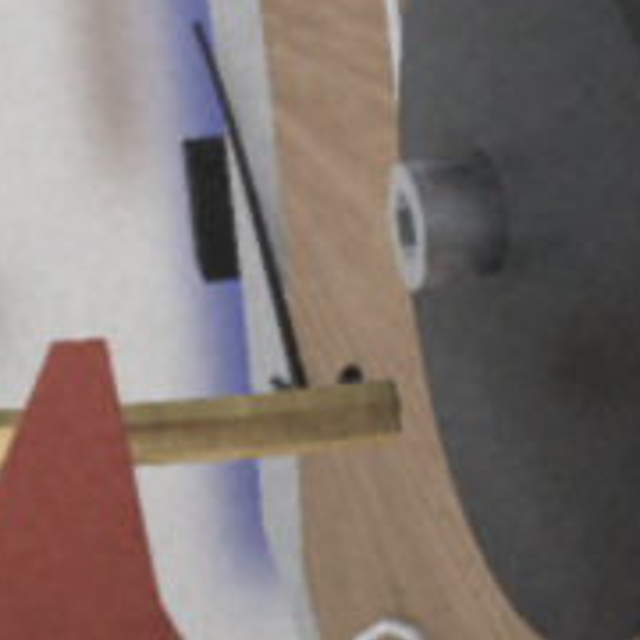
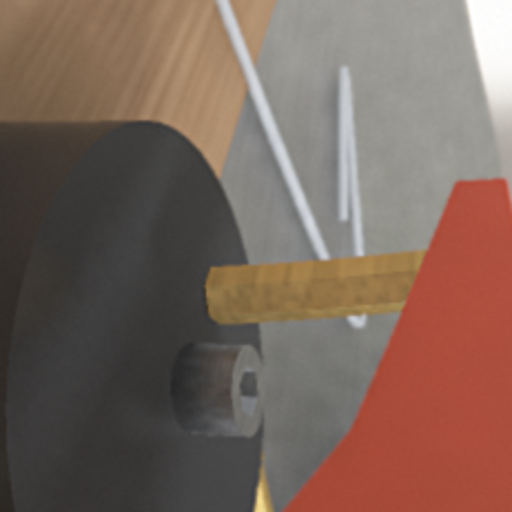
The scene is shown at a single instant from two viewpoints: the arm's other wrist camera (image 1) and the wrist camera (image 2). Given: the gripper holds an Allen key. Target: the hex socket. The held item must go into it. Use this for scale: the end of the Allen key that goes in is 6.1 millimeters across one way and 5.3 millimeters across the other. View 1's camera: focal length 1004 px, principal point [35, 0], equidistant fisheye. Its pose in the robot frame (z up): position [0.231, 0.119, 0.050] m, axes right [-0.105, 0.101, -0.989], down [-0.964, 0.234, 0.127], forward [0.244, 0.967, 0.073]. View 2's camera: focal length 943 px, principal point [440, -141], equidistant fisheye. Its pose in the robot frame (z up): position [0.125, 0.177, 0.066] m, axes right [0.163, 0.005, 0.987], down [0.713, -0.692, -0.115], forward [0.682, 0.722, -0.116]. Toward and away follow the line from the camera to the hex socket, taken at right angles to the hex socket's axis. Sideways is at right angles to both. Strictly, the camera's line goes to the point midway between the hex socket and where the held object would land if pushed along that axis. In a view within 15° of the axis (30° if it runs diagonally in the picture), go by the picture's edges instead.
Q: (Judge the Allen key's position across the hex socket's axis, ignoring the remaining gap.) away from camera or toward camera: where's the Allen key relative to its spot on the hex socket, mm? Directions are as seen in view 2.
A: toward camera, 14 mm
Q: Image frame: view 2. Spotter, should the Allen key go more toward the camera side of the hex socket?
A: No
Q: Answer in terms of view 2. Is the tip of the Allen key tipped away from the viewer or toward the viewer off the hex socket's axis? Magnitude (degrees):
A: 3° toward
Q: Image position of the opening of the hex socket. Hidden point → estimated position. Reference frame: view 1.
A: [405, 227]
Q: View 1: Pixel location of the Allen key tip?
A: [396, 410]
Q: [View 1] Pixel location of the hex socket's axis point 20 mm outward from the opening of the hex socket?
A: [174, 261]
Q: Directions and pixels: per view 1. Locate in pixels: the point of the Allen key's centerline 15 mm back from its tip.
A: [232, 428]
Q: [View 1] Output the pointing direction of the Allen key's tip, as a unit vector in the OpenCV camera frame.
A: [0.98, -0.11, -0.16]
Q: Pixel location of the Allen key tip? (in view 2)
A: [211, 296]
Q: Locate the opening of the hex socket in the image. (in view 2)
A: [249, 391]
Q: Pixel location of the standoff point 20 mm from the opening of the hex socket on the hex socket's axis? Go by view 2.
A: [422, 392]
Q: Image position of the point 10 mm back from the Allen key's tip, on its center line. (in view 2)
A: [306, 290]
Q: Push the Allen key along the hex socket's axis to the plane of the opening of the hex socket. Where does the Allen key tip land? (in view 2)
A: [200, 295]
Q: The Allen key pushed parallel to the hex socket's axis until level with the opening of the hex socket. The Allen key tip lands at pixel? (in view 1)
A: [409, 407]
